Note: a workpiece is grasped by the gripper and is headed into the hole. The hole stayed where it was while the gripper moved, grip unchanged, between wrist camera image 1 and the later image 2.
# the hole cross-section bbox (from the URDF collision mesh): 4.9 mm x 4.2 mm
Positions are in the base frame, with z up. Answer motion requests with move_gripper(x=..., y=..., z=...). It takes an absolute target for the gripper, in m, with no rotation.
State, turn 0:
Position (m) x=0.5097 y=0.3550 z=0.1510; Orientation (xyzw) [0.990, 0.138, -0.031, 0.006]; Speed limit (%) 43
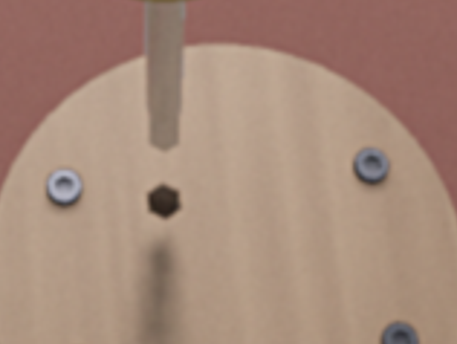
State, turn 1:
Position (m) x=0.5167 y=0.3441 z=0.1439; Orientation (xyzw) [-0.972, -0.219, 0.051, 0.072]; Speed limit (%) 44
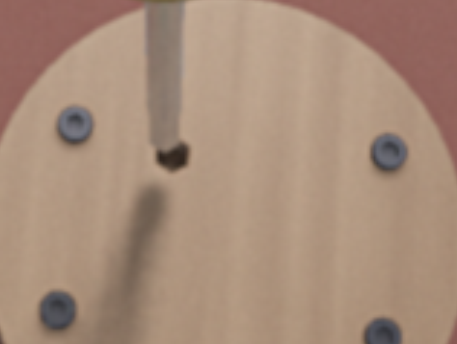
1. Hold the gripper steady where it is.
move_gripper(x=0.5167, y=0.3441, z=0.1439)
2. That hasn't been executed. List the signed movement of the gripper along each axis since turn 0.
x=0.0070 y=-0.0109 z=-0.0071
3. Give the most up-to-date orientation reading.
[-0.972, -0.219, 0.051, 0.072]
